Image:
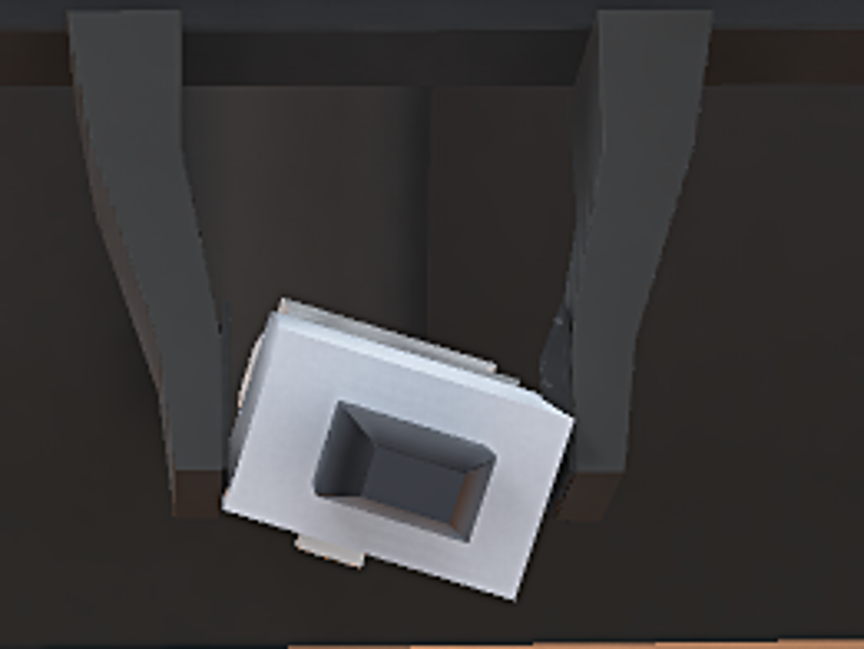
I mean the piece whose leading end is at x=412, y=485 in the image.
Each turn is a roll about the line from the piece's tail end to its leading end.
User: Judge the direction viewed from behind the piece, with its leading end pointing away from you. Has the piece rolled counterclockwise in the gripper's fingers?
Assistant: Yes
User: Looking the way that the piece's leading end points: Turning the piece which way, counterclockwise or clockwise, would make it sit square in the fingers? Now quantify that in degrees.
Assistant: Clockwise, 17 degrees
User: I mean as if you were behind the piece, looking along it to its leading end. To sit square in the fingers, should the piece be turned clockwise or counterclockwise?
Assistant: Clockwise
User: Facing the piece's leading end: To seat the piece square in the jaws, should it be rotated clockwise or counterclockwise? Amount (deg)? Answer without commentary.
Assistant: Counterclockwise, 17 degrees
